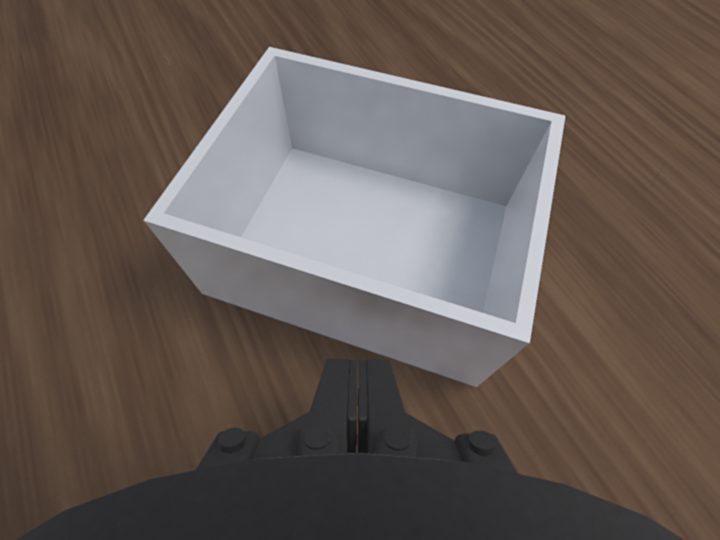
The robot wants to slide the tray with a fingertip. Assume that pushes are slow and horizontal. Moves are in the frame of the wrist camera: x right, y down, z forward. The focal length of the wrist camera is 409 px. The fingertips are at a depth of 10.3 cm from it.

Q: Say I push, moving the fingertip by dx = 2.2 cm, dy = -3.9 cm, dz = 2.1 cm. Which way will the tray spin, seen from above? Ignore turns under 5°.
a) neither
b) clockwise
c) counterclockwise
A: c

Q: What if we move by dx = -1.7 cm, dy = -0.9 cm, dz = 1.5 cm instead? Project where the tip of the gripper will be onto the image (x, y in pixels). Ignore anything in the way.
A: (300, 335)

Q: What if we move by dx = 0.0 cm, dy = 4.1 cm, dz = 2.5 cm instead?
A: (358, 491)

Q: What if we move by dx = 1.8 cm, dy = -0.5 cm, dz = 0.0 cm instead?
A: (429, 359)
